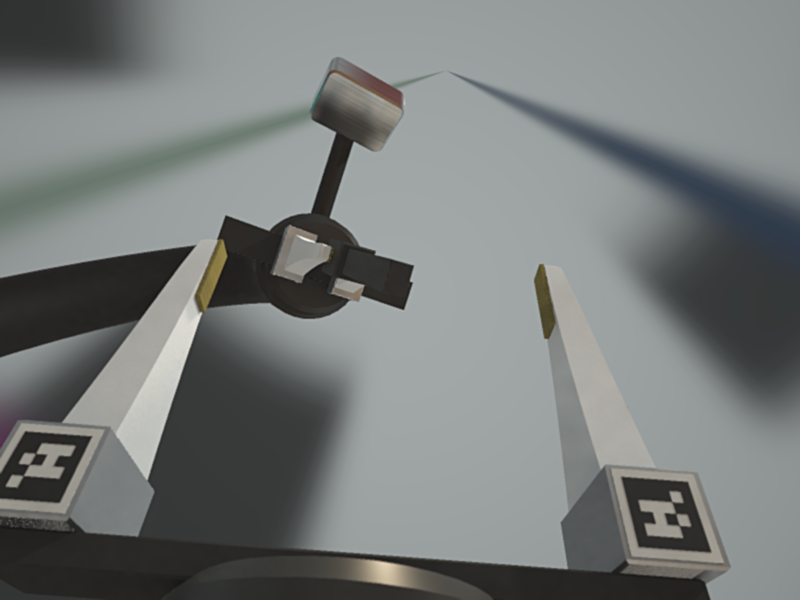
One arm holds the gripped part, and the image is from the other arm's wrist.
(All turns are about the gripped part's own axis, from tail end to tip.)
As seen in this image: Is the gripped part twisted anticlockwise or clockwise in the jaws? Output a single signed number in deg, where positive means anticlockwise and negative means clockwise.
4
